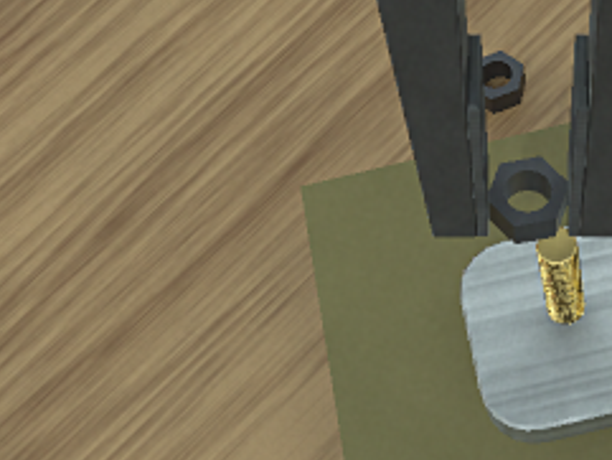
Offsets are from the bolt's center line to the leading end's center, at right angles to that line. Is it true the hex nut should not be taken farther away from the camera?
Yes
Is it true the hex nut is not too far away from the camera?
No
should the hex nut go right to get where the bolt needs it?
yes
